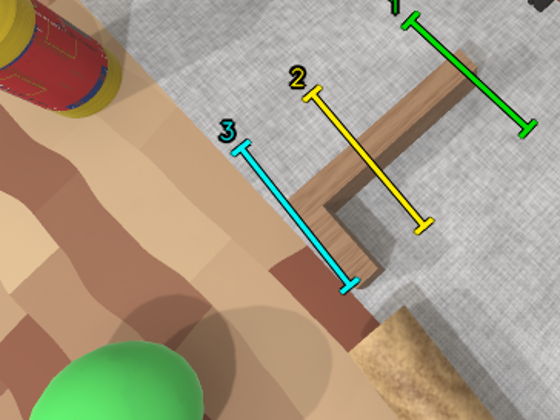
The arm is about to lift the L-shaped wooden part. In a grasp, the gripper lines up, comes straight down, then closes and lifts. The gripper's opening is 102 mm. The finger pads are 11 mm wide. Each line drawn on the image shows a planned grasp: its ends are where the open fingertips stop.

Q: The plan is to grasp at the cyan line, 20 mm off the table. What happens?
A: A finger hits the L-shaped wooden part on the way in.
